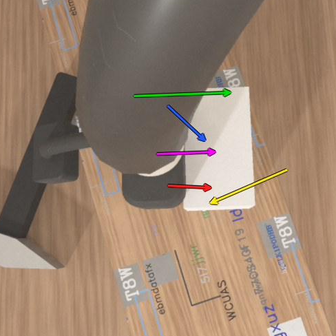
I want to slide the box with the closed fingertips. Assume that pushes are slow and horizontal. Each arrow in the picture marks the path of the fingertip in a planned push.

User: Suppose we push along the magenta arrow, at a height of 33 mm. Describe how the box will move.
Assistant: It slides along with almost no turn.
